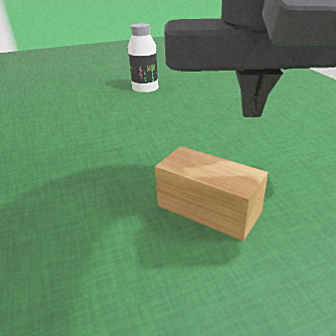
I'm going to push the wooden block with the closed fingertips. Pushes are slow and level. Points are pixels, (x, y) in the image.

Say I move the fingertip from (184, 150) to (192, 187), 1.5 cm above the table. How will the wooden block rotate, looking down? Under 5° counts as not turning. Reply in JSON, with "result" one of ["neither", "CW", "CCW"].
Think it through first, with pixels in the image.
In the image, it goes mostly down.
The center of mass is at (209, 190). Projected to the push's height, it's at (209, 196).
The push's line passes left of the center of mass.
Pushing down, left of the center of mass, turns it counterclockwise.
Answer: {"result": "CCW"}
